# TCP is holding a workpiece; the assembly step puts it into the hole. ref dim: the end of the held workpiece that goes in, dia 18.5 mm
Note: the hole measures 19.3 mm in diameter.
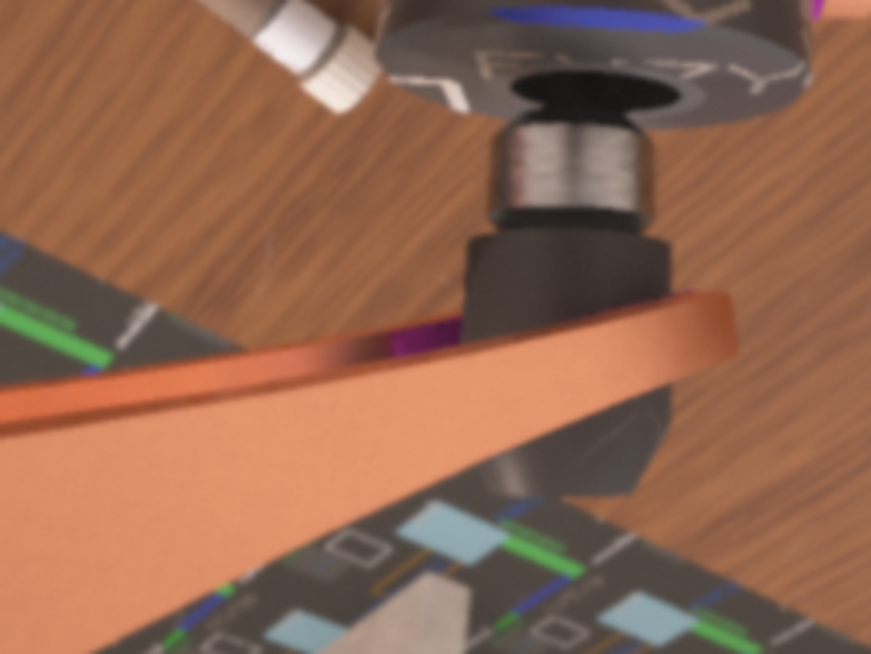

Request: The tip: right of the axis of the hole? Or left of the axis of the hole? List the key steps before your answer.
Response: Tip at (574, 121), hole at (595, 92)
Gap along the axis ≈ 3.1 mm
Pushed straight in, it lands at (575, 94)
Its miss has a component of 20.0 px left
Scale that way ≈ 8.93 px/mm
Offset = 20.0 / 8.93 = 2.2 mm
Final answer: left
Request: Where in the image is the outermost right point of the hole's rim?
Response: (681, 97)
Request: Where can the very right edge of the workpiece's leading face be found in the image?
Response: (631, 122)
